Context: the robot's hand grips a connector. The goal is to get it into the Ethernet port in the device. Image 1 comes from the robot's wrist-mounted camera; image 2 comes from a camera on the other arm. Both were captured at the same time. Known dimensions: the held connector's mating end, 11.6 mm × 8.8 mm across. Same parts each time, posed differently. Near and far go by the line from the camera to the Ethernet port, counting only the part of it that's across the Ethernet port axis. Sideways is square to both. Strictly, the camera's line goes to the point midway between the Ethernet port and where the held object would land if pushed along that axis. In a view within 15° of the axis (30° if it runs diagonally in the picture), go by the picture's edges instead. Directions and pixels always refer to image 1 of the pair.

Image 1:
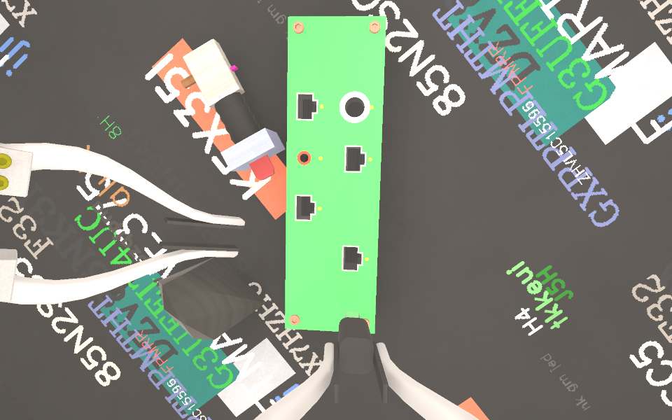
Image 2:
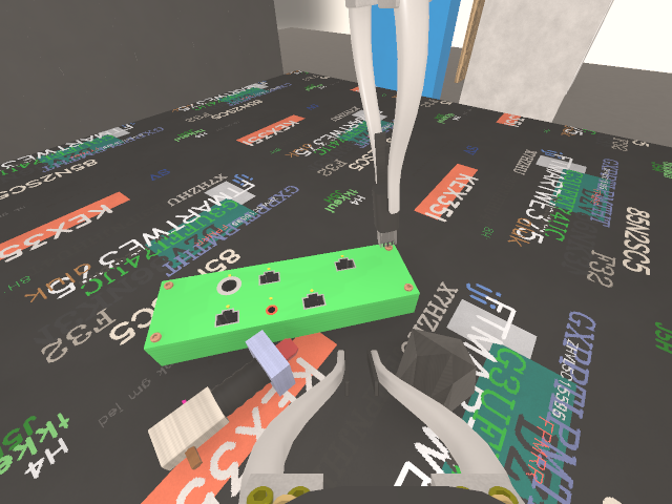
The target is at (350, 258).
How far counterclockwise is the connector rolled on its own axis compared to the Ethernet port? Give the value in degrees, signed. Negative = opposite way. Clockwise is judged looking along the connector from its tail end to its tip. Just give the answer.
-2
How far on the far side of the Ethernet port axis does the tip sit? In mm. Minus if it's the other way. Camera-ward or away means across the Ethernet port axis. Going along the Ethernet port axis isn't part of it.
30
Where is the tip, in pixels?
(351, 323)
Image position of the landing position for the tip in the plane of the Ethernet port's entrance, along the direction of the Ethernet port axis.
(352, 314)
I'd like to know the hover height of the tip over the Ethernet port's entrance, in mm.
12 mm

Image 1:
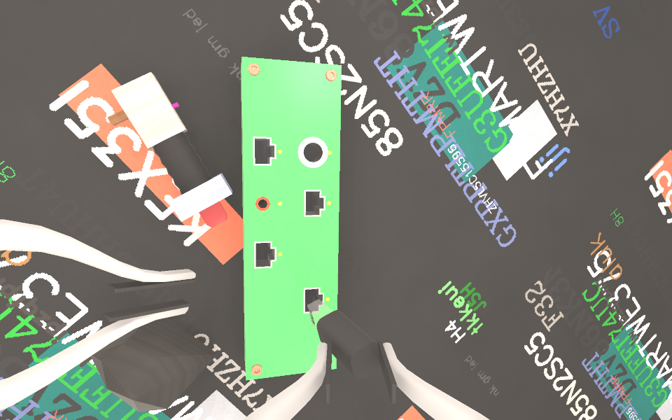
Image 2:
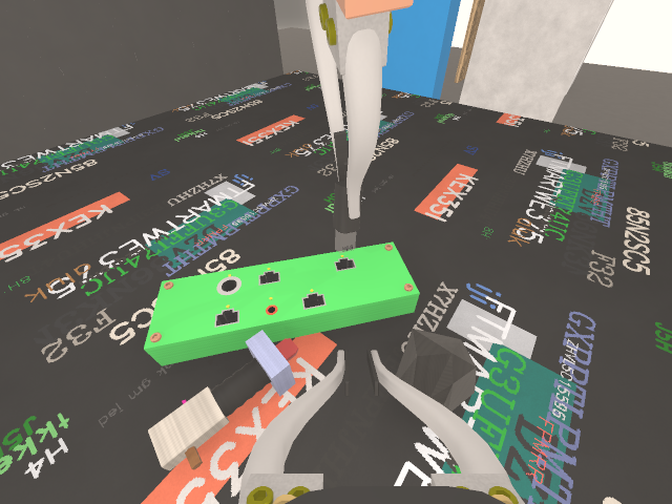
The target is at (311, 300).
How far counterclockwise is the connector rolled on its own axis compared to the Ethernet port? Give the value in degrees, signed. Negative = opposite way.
17
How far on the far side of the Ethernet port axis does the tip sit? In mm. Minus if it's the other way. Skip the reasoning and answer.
-1
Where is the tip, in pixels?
(315, 311)
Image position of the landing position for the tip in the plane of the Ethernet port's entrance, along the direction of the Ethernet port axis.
(308, 299)
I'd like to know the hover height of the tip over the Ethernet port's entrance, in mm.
17 mm
